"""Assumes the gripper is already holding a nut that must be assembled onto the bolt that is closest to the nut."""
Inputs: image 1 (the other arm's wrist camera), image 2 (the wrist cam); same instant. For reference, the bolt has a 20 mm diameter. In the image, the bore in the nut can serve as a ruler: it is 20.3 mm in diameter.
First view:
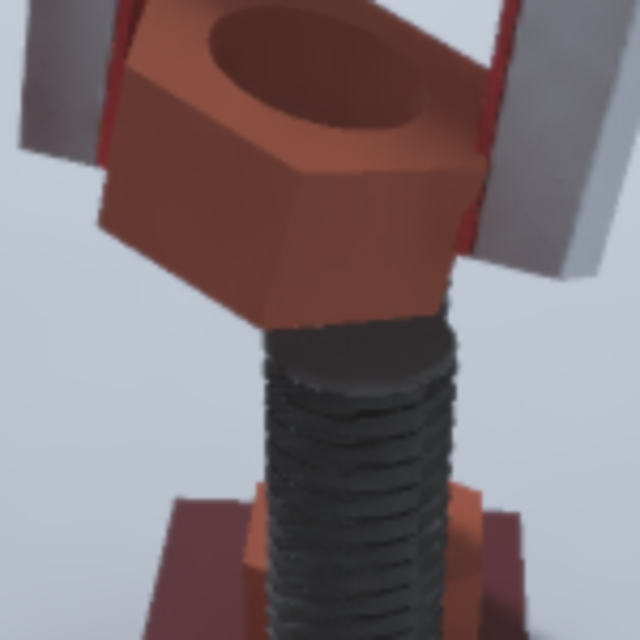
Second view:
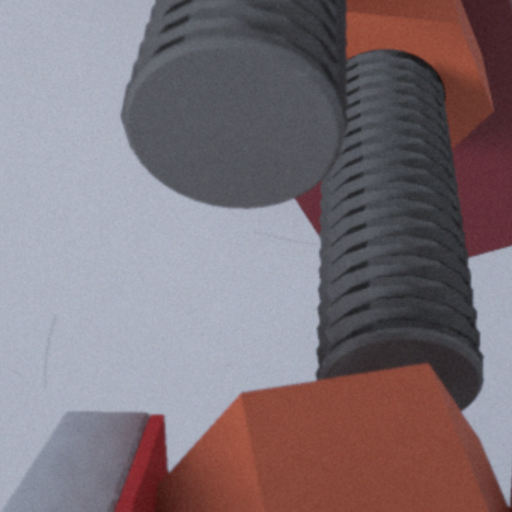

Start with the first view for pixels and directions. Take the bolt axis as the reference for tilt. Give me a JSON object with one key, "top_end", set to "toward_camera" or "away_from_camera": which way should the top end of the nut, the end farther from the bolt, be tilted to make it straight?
{"top_end": "away_from_camera"}
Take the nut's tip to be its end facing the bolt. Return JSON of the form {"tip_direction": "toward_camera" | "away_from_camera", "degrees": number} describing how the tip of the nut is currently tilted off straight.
{"tip_direction": "away_from_camera", "degrees": 7}
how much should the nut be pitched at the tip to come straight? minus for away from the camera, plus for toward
+7°
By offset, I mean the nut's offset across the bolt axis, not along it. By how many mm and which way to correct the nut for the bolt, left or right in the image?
8 mm right
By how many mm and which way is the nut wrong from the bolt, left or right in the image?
8 mm left
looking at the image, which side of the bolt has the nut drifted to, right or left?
left
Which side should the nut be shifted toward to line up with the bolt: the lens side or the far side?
the lens side
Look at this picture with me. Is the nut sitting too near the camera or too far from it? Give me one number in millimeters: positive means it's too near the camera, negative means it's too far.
-4 mm
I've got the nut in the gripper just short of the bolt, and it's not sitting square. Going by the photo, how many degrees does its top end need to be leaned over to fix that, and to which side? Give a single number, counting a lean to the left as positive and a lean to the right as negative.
13°
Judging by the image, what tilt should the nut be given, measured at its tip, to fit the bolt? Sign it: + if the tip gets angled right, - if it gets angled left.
13°
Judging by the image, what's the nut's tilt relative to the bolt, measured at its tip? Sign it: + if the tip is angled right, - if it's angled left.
-13°
